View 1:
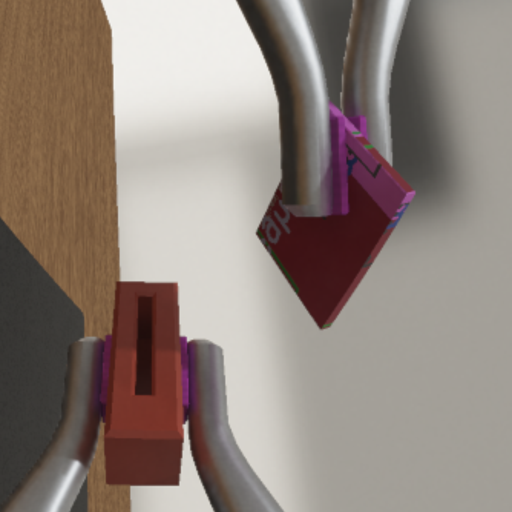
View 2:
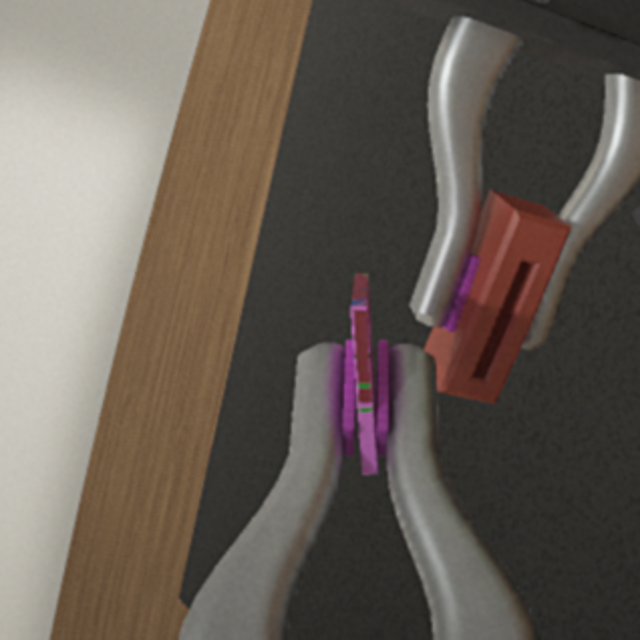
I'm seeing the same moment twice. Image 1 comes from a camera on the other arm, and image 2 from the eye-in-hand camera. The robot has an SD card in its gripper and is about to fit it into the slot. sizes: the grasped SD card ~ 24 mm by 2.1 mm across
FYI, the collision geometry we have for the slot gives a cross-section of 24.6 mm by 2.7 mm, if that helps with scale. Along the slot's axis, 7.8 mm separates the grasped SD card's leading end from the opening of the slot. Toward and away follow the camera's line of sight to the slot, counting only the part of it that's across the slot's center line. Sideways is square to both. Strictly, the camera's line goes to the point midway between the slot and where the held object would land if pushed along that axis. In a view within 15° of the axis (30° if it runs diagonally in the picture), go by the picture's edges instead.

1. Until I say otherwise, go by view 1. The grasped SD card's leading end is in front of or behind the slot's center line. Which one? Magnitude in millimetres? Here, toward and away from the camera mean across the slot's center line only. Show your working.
View 1: leading end at [290, 279], slot at [144, 339]
View 2: leading end at [366, 341], slot at [504, 323]
Let g be the gap along the axis, d the offset away from view 1's camera, and s the offset to the right in view 1
s ≈ 24.5 mm
In view 1 it looks 10.6 mm out along the axis: 0.69 g + 0.72 d - 0.11 s = 10.6
In view 2 it looks -20.0 mm across the axis (right is positive): -0.91 d - 0.41 s = -20.0
Solving: g = 7.9 mm, d = 10.9 mm
Answer: 10.9 mm behind
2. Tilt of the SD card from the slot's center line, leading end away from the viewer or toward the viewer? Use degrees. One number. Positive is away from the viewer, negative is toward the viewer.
6
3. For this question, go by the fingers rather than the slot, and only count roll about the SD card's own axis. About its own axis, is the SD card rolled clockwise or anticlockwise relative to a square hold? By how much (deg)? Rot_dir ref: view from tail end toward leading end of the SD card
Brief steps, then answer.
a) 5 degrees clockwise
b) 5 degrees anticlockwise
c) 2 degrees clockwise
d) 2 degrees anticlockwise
Across its leading end, its midline runs from [259, 233] to [324, 329]
Square in the fingers, that would run from [263, 232] to [320, 330]
So it's rolled about 5° anticlockwise
Answer: b
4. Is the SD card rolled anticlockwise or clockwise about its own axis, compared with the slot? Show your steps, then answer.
Across its leading end, its midline runs from [259, 233] to [324, 329]
Matched to the slot, that would run from [282, 233] to [299, 331]
So it's rolled about 24° anticlockwise
Answer: Anticlockwise
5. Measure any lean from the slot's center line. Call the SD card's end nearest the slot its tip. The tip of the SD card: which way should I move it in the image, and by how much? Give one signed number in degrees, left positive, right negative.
-14°
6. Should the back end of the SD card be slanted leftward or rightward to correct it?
It should be slanted leftward.
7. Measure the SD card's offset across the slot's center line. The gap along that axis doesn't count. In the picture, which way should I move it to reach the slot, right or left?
left
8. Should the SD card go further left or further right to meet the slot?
left
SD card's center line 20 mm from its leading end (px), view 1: [334, 199]
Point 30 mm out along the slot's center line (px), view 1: [146, 203]
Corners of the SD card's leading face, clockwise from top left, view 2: [355, 273], [367, 273], [376, 407], [364, 408]
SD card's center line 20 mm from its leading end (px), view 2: [365, 371]
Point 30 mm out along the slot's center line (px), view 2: [564, 395]
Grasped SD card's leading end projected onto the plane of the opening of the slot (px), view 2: [359, 324]
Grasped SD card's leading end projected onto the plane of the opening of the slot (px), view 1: [285, 309]
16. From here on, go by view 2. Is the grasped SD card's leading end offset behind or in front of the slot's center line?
In front
